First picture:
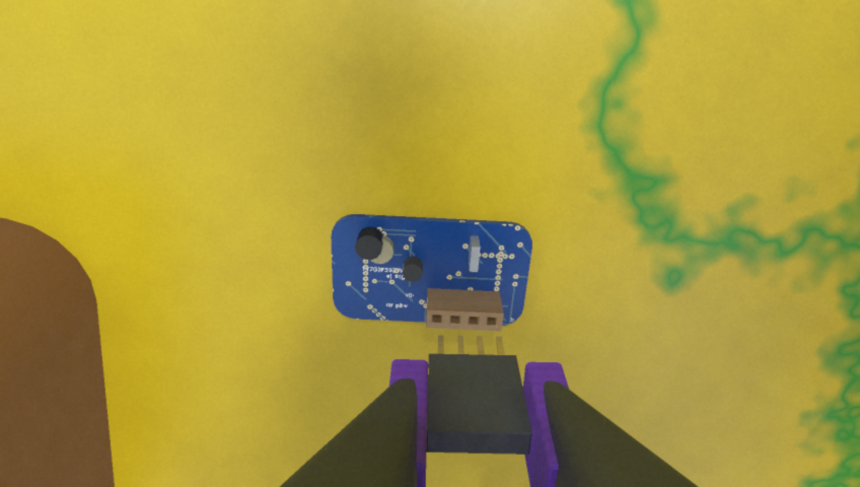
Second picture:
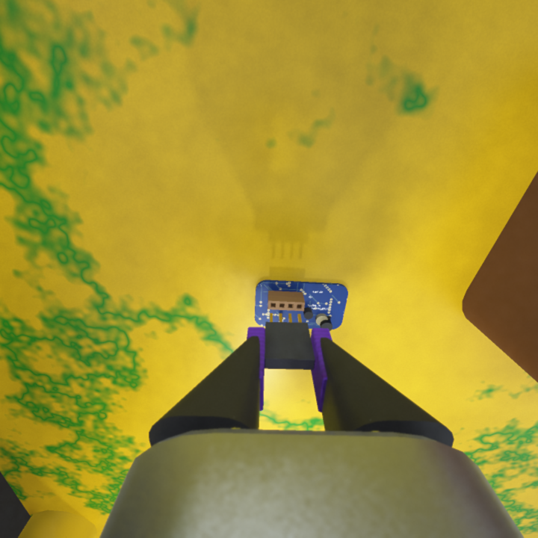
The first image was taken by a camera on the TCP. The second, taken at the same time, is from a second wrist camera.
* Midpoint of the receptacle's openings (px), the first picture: (464, 320)
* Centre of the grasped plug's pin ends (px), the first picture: (469, 338)
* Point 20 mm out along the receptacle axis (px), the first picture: (467, 366)
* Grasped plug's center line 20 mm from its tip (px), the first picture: (474, 389)
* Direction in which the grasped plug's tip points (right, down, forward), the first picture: [0.01, -0.44, 0.90]
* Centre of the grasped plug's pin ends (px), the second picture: (285, 314)
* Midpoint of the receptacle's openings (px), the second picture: (286, 305)
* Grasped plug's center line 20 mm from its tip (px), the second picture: (287, 338)
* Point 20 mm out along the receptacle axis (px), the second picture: (288, 327)
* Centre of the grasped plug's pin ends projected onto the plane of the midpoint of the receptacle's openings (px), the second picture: (284, 306)
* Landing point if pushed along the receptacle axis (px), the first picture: (468, 320)
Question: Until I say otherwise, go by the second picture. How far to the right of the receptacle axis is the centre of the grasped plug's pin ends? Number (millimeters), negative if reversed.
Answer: -1.0
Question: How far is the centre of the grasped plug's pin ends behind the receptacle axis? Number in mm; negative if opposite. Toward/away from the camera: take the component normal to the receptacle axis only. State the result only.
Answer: 0.0
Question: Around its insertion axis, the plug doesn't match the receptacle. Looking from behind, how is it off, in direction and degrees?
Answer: Counter-clockwise by 2°
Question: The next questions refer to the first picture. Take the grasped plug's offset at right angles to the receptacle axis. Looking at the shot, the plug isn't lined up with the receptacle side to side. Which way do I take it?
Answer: Left
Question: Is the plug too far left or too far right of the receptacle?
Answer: right
